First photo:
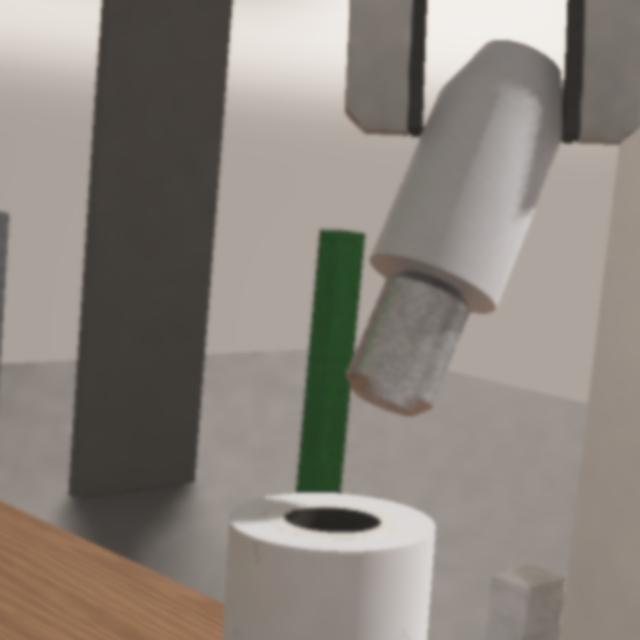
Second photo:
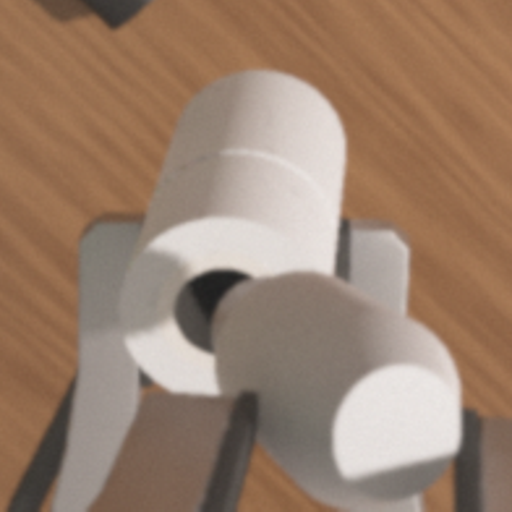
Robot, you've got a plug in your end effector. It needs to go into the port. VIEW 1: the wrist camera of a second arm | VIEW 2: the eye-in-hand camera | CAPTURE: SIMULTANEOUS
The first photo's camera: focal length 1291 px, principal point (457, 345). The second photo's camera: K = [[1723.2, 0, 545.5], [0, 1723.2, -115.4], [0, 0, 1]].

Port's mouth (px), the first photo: (332, 520)
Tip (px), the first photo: (384, 404)
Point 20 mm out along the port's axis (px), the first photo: (346, 325)
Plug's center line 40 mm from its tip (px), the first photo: (516, 75)
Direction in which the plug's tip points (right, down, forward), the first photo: [-0.36, 0.91, -0.22]
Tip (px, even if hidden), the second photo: (259, 325)
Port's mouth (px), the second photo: (224, 312)
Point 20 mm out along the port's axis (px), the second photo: (199, 425)
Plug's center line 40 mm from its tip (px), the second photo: (390, 427)
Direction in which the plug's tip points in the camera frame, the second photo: [-0.39, 0.05, 0.92]
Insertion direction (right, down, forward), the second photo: [-0.07, -0.27, 0.96]
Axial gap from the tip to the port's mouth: 11.4 mm
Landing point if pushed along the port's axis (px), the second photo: (269, 267)
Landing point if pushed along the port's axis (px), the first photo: (376, 509)

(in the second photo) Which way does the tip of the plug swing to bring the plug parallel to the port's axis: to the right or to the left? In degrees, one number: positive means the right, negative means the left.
15

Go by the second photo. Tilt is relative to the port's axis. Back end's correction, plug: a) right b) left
b

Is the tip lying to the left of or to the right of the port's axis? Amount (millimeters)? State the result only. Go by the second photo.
Right, 3.6 mm

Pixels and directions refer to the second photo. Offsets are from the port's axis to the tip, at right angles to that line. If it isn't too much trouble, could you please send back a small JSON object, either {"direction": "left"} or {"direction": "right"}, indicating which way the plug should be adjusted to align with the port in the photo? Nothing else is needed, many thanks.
{"direction": "left"}

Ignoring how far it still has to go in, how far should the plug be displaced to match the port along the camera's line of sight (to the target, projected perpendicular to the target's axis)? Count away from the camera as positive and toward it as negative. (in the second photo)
+5.8 mm

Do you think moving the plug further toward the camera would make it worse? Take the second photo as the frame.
Yes

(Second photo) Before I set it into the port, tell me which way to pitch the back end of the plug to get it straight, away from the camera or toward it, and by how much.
Away from the camera by 22°

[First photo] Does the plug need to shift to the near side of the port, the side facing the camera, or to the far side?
near

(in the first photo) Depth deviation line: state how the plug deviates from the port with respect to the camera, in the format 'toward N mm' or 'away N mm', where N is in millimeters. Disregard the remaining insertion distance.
away 5.2 mm
